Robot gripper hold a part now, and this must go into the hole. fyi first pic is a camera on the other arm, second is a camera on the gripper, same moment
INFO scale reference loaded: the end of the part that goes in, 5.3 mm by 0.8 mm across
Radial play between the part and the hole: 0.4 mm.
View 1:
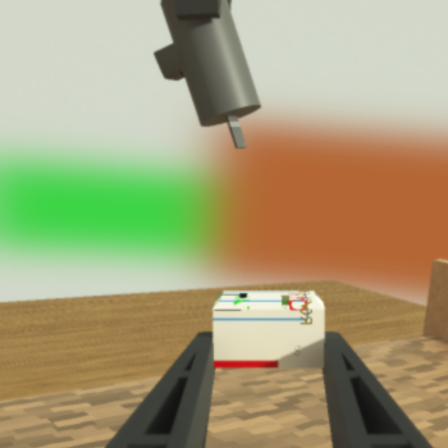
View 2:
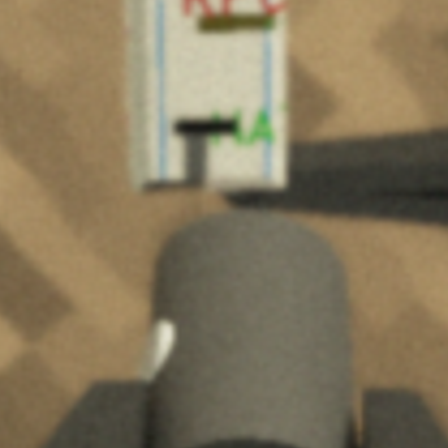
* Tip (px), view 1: (241, 147)
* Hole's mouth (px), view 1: (243, 295)
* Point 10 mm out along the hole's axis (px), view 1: (242, 254)
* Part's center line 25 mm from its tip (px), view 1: (205, 39)
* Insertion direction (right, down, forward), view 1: [0.00, 0.98, 0.21]
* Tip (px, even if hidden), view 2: (250, 230)
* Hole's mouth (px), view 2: (206, 127)
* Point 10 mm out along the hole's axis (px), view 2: (212, 153)
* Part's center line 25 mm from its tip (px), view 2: (251, 425)
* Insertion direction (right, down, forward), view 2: [-0.06, -0.32, 0.95]
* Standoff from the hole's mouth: 34.7 mm
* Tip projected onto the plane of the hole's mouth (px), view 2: (222, 127)
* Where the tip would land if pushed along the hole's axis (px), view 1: (242, 296)
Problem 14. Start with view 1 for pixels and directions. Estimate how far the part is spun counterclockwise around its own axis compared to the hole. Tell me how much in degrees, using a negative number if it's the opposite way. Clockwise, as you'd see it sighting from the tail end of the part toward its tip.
-20.8
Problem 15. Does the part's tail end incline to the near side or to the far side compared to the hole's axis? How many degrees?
Far side, 4.9°
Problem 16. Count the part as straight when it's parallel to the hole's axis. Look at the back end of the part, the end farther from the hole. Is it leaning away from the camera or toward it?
Away
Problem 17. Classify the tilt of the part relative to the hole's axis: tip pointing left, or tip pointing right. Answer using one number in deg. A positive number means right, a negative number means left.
+18.1
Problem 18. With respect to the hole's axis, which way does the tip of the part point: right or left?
Right
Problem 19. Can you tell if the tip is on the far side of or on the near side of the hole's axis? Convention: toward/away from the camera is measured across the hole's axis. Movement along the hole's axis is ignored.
Near side
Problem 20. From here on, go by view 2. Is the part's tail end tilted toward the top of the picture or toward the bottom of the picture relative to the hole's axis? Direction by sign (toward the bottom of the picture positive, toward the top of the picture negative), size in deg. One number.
+18.3
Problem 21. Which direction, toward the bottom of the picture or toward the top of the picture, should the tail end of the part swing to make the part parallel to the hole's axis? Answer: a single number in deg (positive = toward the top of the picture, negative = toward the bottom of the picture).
+18.3
